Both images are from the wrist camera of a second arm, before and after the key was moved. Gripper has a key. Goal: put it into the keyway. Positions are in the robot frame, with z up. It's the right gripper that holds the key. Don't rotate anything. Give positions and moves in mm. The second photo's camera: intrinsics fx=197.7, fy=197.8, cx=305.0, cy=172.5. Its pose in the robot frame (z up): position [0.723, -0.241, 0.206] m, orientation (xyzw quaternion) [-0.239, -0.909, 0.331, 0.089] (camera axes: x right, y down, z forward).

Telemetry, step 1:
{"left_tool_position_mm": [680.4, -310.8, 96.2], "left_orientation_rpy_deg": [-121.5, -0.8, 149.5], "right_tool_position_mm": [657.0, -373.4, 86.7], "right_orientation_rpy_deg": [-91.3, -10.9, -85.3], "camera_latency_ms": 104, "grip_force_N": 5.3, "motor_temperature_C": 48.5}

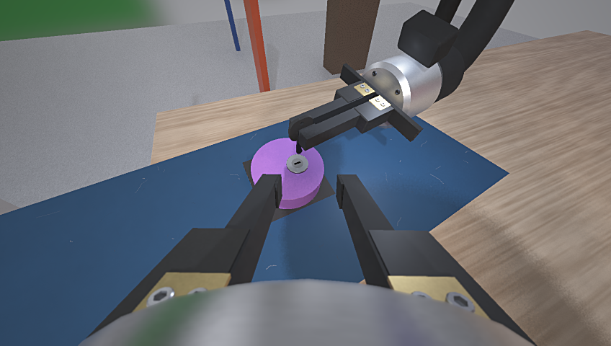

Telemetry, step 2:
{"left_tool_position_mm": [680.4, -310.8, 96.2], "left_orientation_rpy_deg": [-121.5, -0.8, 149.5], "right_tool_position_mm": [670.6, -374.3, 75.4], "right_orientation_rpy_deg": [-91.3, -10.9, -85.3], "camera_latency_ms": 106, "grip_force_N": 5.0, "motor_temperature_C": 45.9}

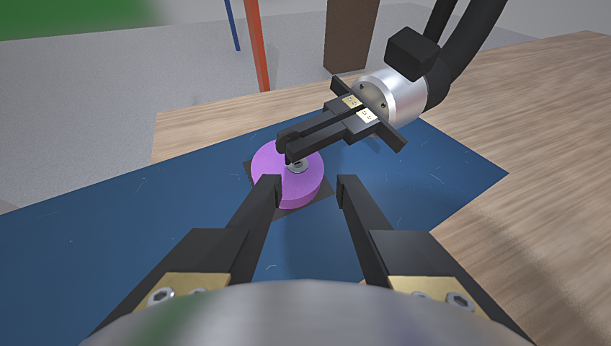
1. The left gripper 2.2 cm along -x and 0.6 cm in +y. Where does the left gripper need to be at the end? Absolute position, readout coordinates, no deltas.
[658.4, -304.8, 96.2]
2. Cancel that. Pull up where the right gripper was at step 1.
[657.0, -373.4, 86.7]
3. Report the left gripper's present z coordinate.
96.2 mm
